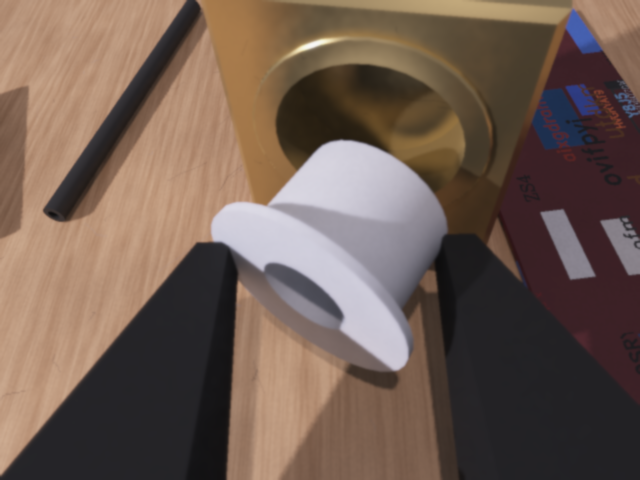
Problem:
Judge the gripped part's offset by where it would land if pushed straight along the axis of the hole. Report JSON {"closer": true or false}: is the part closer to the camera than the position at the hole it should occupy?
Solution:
{"closer": false}
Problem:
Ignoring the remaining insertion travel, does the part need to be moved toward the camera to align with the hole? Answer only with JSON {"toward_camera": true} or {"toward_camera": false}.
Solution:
{"toward_camera": true}
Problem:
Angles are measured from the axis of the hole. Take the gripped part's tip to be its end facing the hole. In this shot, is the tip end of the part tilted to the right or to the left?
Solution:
It's tilted to the right.
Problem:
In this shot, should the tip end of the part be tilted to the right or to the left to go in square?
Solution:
It should be tilted to the left.
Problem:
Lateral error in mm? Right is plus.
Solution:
5 mm
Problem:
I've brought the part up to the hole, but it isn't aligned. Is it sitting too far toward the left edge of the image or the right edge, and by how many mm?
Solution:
The right edge, 5 mm
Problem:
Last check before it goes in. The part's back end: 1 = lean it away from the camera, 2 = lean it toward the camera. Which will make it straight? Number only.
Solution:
2
